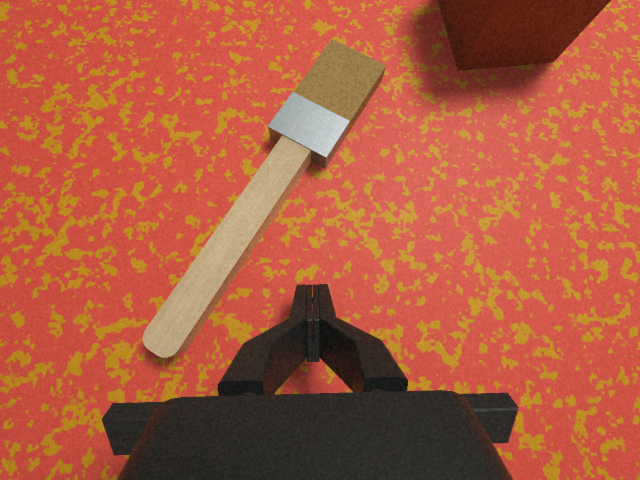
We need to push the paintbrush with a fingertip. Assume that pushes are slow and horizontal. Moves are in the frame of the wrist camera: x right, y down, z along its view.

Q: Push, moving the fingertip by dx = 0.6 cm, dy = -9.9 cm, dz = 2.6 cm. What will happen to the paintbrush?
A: It slides, and turns counterclockwise by about 10° (seen from above).

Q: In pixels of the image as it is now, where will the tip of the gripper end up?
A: [324, 119]

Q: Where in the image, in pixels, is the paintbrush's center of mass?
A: [287, 162]

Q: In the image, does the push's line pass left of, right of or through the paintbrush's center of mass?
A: Right of it

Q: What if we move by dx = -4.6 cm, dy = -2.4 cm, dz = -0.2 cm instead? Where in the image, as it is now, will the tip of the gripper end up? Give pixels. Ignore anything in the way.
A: [215, 253]

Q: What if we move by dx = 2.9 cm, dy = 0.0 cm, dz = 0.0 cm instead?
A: [372, 303]
